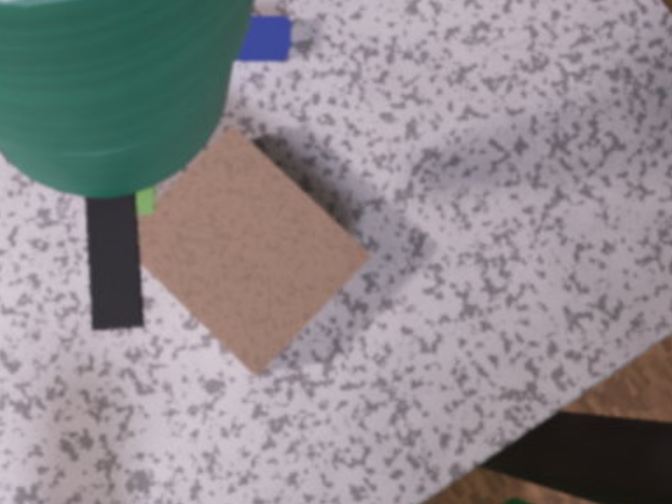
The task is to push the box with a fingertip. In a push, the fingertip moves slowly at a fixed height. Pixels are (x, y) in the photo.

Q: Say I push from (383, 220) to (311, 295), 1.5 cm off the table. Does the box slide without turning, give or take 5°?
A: No
